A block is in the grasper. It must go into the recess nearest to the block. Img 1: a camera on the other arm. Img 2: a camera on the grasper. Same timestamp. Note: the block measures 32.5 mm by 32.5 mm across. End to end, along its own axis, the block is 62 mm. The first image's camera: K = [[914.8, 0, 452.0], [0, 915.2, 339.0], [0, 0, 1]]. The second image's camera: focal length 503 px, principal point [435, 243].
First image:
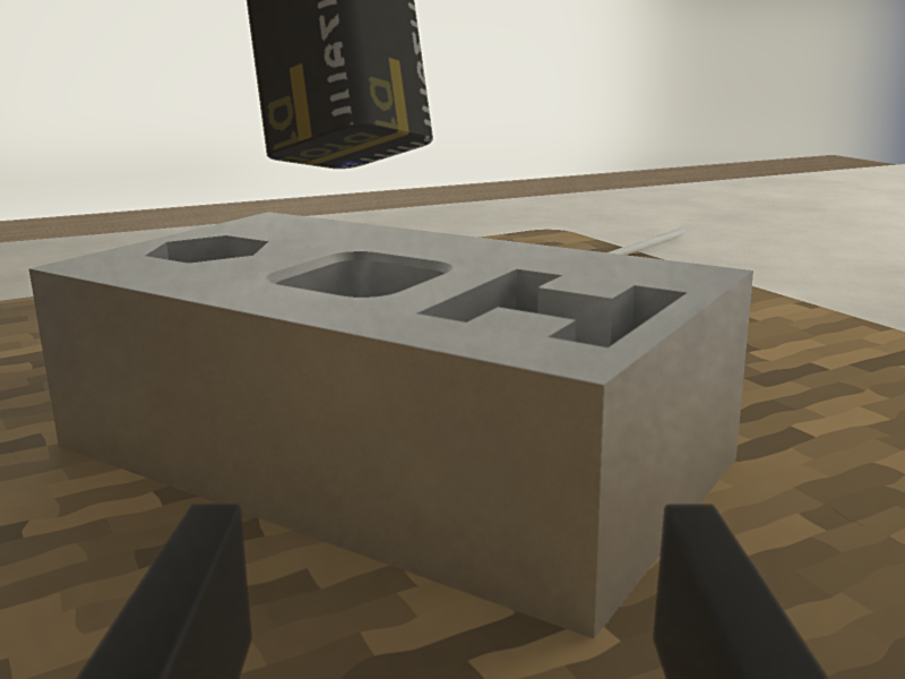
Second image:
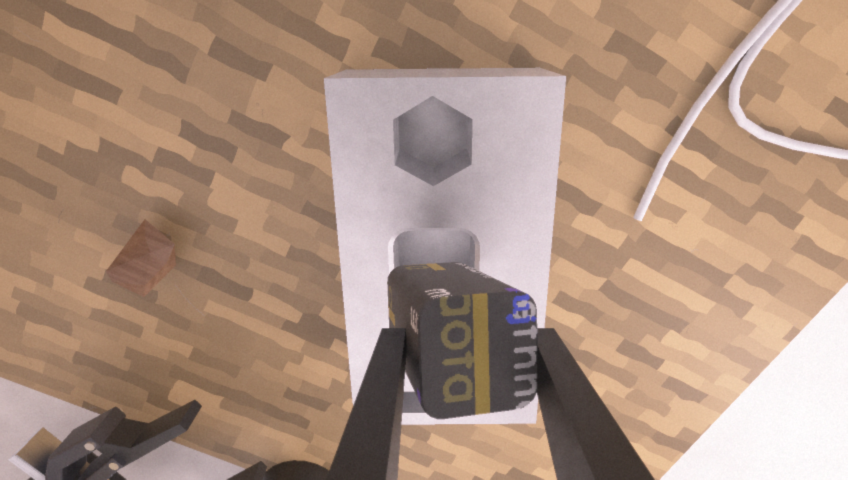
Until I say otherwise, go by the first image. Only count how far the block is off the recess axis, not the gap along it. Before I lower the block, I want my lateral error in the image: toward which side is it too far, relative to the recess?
The left.
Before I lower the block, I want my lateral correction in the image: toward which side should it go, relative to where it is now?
The right.
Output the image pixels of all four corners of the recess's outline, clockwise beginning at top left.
[261, 278], [350, 250], [456, 265], [373, 298]
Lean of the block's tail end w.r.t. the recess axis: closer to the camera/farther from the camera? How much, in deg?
20.8° farther
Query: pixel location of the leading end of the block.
[351, 149]
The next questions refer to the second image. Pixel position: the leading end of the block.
[430, 305]
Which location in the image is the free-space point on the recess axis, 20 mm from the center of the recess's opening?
[434, 291]
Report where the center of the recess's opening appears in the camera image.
[434, 270]
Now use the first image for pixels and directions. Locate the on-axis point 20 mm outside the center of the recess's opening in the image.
[356, 194]
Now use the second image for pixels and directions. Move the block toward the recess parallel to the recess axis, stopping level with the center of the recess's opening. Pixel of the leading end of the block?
[431, 270]
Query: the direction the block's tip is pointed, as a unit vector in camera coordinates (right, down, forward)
[-0.22, -0.09, 0.97]
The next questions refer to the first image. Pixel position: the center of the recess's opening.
[360, 272]
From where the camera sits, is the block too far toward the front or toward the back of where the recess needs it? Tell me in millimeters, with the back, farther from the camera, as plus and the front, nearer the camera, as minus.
-1.0 mm
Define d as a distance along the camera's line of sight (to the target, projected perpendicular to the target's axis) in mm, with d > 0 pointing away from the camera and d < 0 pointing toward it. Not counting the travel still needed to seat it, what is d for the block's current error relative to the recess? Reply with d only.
-1.0
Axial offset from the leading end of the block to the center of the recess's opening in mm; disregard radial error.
31.1 mm
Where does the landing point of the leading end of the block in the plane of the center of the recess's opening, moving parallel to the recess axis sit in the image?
[357, 273]
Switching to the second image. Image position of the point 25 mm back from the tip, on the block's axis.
[446, 321]
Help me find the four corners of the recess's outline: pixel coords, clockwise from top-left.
[391, 232], [475, 232], [474, 305], [395, 306]
